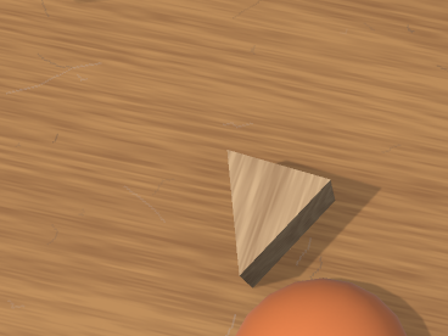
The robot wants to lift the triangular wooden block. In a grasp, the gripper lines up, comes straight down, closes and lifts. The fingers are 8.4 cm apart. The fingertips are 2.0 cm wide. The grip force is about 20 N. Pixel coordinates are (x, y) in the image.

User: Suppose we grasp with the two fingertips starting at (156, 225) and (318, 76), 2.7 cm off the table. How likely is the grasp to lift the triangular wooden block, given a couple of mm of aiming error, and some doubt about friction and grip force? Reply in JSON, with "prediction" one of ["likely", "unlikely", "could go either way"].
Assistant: {"prediction": "could go either way"}
